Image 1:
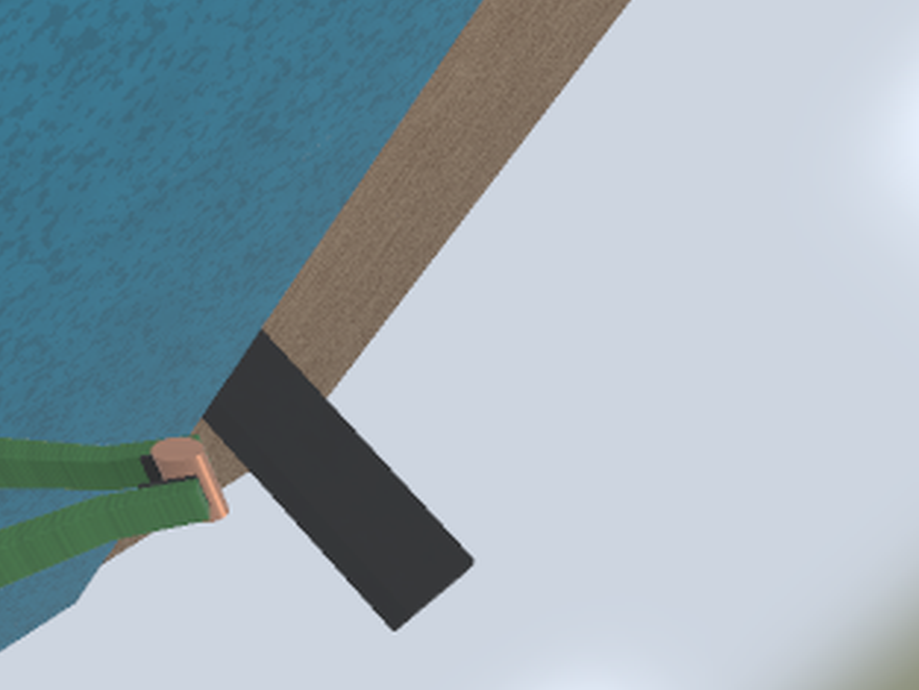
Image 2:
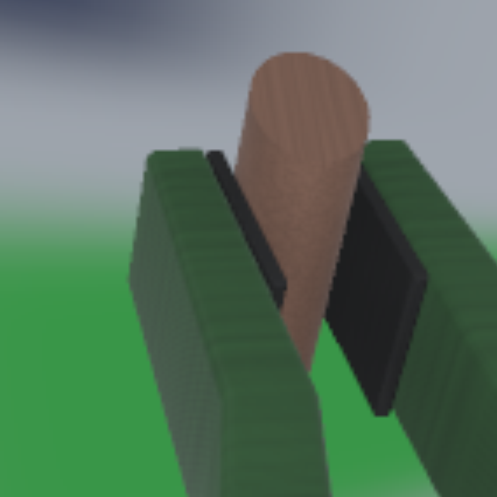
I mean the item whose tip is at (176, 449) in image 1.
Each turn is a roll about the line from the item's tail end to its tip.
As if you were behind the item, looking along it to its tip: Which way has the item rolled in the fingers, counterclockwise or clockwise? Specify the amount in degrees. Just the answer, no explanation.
Counterclockwise, 12°

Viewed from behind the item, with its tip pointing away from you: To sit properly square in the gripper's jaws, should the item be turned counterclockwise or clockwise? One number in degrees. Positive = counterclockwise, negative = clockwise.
-12

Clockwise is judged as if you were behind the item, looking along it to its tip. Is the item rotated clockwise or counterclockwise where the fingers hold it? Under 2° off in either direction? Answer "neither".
Counterclockwise

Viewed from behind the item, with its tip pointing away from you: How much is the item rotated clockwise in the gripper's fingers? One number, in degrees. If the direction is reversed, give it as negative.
-12
